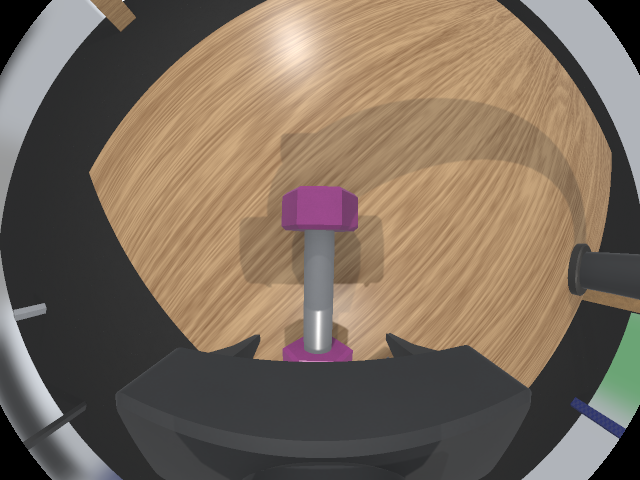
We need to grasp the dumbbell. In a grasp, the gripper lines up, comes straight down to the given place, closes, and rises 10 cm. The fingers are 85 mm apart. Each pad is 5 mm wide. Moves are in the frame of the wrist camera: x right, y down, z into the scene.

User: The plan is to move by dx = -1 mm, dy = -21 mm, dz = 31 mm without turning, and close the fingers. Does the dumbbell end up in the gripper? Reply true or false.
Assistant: false

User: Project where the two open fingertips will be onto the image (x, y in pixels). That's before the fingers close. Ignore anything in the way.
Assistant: (267, 297) and (375, 296)

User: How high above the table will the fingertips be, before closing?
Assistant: 35 mm

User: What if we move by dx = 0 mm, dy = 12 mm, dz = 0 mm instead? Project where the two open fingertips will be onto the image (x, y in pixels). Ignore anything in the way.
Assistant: (261, 352) and (384, 351)

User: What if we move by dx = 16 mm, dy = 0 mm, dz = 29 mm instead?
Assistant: (288, 323) and (394, 320)
